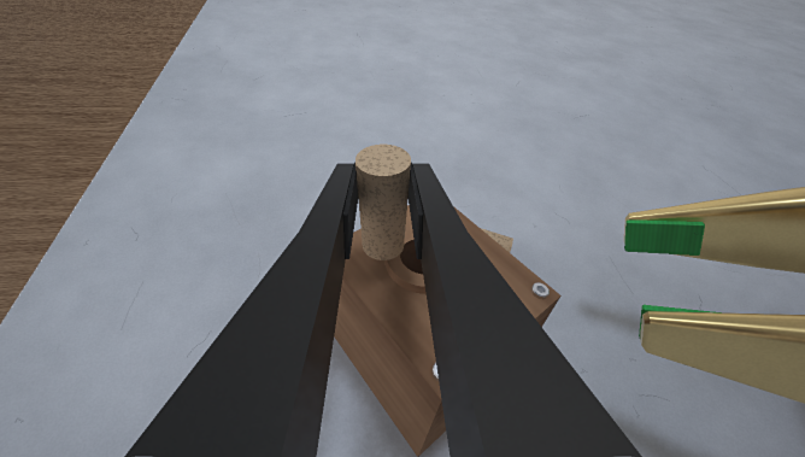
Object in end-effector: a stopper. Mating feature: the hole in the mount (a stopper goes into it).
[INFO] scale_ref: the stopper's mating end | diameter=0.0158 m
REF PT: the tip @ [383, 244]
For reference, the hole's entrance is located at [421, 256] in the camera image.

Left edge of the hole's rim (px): [400, 251]
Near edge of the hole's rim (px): [419, 273]
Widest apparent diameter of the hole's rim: 45 px
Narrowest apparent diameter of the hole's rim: 34 px
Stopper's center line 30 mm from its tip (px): [383, 176]
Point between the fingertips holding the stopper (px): [383, 179]
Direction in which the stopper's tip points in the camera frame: [0.00, 0.81, 0.59]
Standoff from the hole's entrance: 5.6 mm
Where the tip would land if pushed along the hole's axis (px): [381, 254]
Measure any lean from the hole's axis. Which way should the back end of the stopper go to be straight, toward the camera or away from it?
Toward the camera, by 1.7°.
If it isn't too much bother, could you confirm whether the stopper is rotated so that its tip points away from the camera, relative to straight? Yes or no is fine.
No
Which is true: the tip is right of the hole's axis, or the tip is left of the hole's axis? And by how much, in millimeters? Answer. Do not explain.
Left, 14.4 mm
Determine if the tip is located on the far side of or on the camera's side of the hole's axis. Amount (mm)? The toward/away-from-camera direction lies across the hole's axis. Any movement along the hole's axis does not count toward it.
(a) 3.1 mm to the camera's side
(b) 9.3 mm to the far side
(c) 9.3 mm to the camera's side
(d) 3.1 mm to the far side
a
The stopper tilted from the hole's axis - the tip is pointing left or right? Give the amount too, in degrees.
Right, 5.5°
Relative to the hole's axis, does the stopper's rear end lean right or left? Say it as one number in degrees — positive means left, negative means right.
+5.5
